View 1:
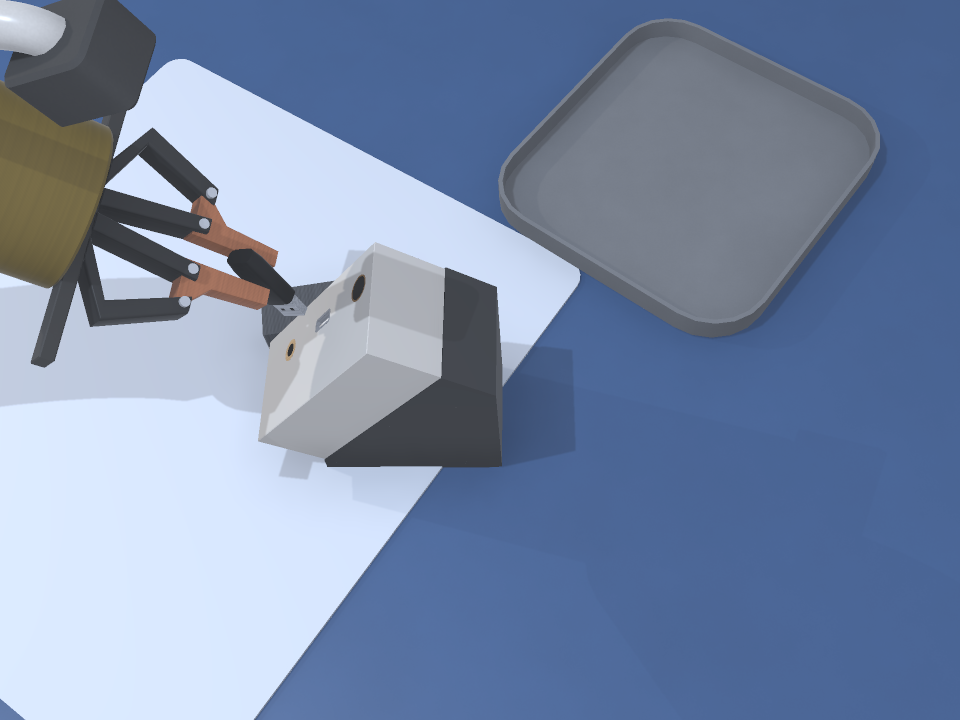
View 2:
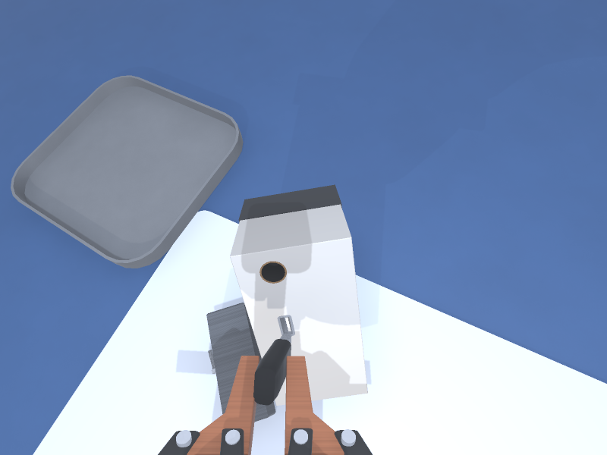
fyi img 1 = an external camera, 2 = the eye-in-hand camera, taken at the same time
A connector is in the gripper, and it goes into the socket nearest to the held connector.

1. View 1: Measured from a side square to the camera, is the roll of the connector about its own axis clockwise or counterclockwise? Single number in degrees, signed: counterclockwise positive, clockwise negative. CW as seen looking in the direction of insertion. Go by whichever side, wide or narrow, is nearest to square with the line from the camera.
35.0
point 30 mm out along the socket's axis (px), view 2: [286, 375]
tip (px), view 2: [286, 346]
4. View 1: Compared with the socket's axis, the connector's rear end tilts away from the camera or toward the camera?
toward
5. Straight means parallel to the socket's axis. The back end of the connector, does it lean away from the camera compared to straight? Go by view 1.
No
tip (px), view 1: [296, 312]
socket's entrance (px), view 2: [286, 326]
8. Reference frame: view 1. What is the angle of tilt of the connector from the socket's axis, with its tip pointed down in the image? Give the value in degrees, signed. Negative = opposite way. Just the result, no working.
20.2
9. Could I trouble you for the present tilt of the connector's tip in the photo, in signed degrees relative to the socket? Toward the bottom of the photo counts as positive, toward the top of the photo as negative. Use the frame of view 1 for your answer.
+20.2°
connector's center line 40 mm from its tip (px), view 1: [245, 261]
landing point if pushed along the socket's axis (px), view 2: [286, 326]
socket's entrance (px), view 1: [322, 320]
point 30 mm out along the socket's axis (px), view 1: [263, 300]
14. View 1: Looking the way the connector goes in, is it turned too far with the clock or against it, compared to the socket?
With it
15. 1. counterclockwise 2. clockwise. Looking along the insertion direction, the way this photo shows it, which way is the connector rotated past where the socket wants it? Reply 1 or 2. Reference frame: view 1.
2
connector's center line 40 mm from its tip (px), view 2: [266, 381]
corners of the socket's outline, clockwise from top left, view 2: [279, 317], [289, 316], [293, 334], [283, 335]
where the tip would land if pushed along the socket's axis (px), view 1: [322, 320]
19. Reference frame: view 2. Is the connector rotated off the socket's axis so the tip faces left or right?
right
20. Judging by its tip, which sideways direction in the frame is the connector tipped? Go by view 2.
Right
